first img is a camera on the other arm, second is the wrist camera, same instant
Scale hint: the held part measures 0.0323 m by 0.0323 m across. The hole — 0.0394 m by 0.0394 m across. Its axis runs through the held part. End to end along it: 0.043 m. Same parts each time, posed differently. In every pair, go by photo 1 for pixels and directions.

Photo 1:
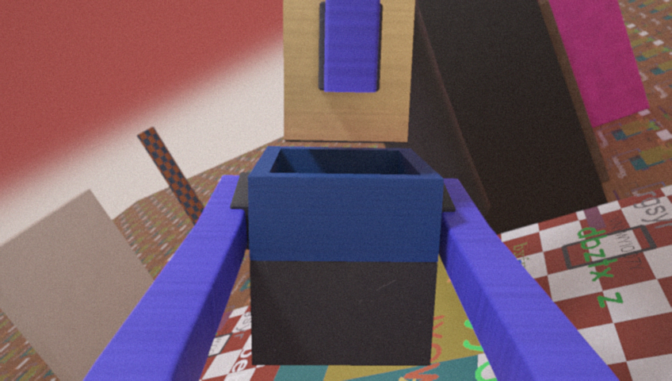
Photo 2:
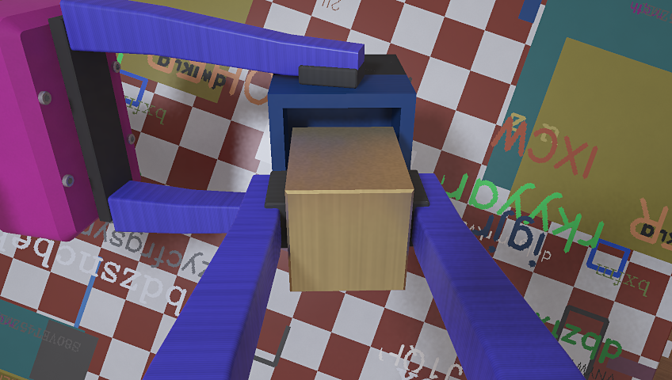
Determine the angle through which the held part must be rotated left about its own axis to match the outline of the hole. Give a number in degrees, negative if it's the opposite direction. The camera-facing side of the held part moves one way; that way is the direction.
0
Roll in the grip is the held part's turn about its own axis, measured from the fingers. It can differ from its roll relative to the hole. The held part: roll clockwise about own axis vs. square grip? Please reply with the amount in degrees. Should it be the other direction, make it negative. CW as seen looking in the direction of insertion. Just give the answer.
0
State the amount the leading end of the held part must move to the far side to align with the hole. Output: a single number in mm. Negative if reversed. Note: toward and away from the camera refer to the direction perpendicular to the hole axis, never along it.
0.0
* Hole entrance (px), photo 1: (342, 160)
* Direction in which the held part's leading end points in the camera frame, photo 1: [-0.02, 0.97, 0.24]

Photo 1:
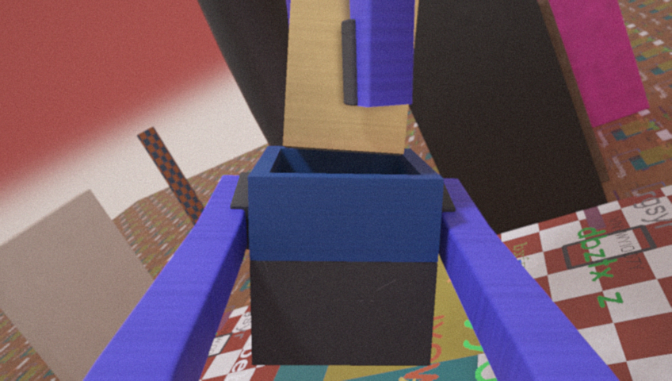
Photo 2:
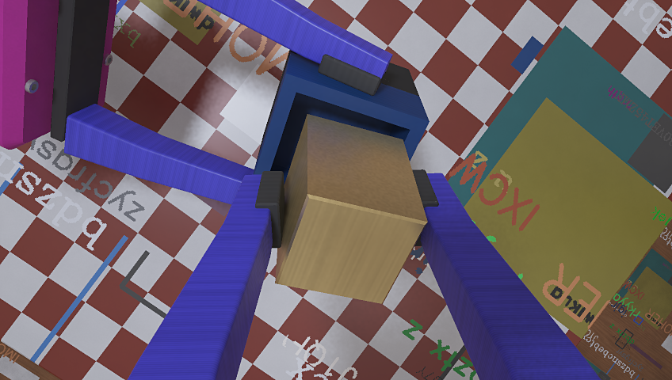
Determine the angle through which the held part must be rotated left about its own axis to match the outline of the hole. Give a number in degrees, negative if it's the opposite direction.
2
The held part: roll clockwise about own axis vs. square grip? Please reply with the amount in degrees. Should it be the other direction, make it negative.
18
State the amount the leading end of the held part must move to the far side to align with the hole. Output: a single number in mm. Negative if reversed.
-1.8
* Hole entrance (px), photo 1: (342, 160)
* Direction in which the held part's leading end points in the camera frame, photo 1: [-0.07, 0.98, 0.18]

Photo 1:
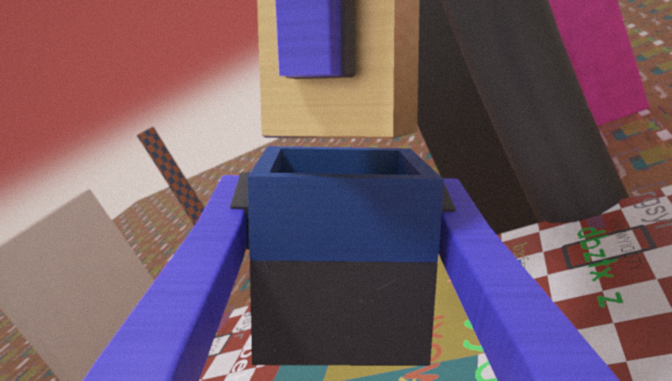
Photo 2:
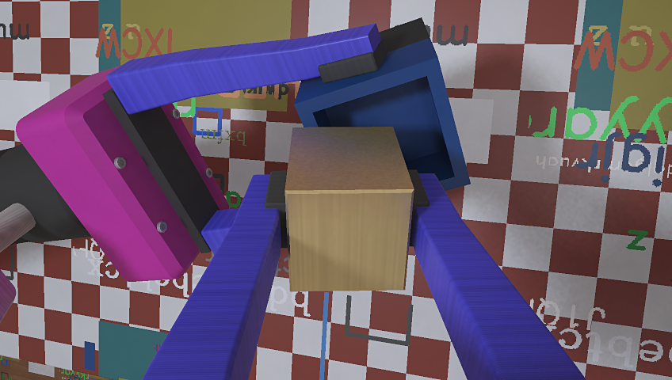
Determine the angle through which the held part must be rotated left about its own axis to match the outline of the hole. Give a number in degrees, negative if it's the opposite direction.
-20
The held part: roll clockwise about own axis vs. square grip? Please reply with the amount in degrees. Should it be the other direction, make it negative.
0
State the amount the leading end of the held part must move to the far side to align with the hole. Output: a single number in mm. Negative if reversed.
15.6
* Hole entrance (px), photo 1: (342, 160)
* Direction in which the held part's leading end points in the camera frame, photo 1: [0.01, 0.99, 0.15]

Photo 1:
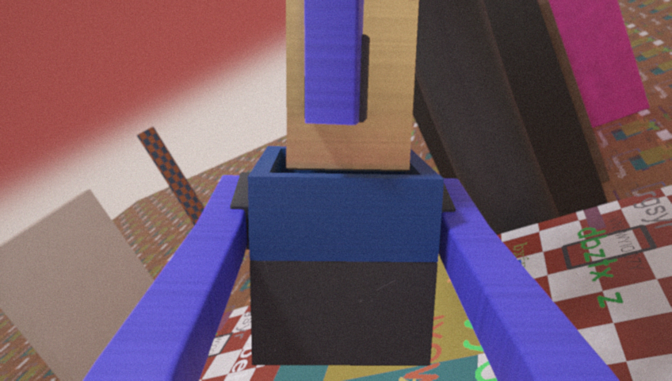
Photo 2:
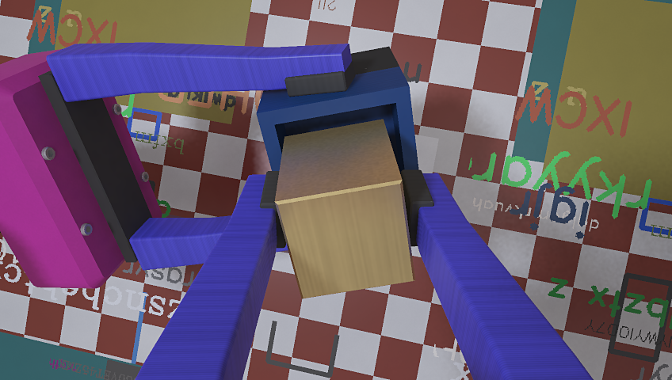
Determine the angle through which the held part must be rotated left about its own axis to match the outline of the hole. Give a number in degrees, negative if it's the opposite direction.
0
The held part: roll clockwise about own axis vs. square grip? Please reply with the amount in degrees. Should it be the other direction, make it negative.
-10
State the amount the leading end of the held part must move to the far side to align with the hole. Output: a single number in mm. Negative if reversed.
1.1
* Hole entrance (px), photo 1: (342, 160)
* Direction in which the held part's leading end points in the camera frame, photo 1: [-0.02, 0.97, 0.24]
